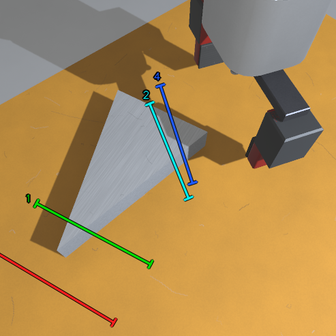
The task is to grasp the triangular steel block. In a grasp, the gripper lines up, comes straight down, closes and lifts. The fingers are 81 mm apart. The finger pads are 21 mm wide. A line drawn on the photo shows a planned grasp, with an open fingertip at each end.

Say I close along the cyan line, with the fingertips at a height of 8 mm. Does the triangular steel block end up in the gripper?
No.
